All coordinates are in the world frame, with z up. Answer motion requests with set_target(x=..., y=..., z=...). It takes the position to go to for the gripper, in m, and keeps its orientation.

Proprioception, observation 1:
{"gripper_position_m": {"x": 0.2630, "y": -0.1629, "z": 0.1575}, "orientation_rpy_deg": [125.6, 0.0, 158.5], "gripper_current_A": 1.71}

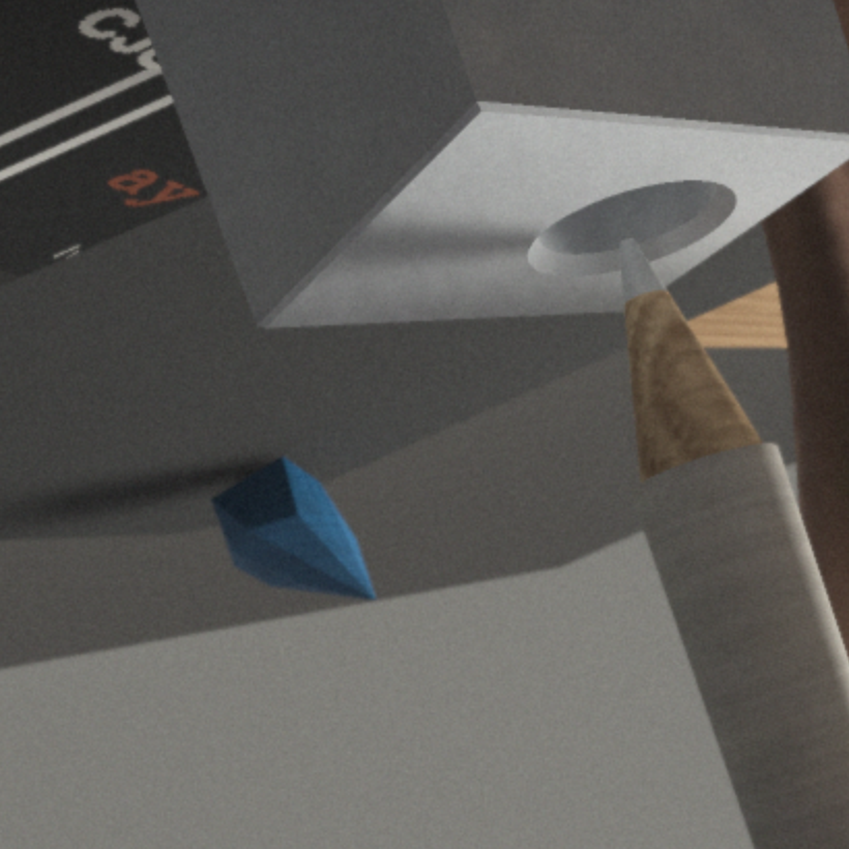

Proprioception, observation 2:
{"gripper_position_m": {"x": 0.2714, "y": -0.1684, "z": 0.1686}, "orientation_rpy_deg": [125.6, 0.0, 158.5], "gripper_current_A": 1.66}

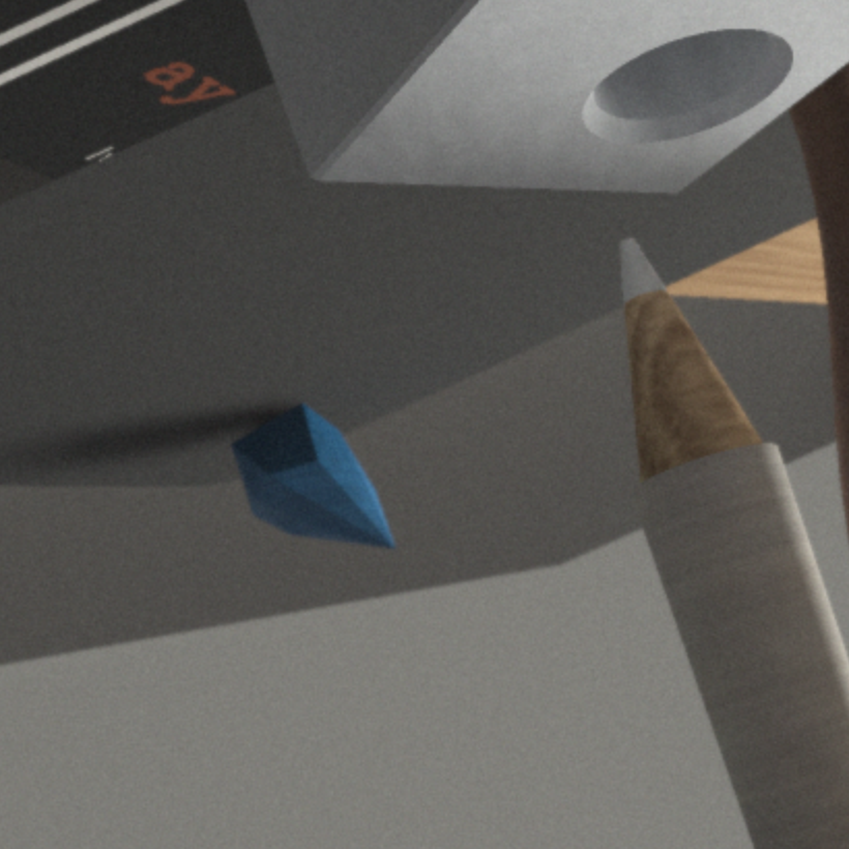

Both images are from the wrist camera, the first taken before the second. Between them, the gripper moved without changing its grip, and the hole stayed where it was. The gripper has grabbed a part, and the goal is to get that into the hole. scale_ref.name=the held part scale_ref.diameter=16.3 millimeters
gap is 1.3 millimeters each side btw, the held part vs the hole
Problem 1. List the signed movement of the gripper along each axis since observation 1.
{"x": 0.0084, "y": -0.0055, "z": 0.0111}
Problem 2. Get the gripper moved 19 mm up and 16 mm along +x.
set_target(x=0.2874, y=-0.1684, z=0.1876)
